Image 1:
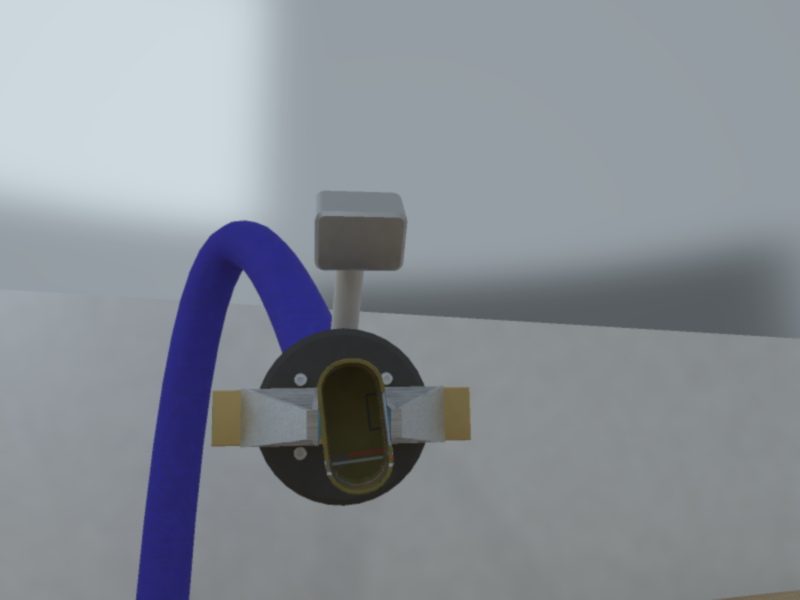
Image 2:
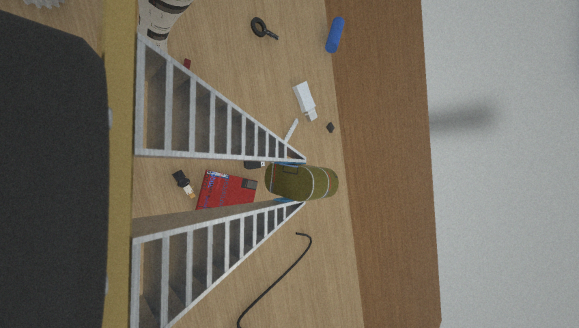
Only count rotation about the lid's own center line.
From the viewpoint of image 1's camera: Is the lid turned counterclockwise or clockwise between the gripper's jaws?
Counterclockwise
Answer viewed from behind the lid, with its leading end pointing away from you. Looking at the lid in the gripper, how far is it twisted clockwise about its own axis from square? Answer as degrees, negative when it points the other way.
6
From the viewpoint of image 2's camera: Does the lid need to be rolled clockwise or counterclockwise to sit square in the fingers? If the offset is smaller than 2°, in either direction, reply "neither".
Counterclockwise
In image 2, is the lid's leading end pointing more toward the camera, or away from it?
Away
